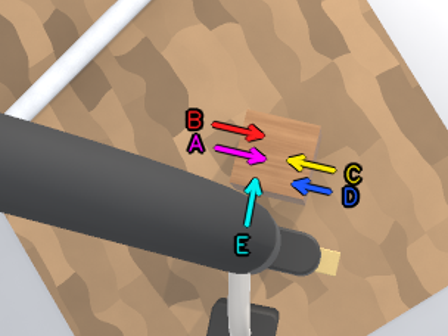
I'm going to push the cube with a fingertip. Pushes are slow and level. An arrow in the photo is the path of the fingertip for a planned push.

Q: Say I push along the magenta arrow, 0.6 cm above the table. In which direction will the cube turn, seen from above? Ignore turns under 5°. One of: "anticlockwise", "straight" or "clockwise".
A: straight
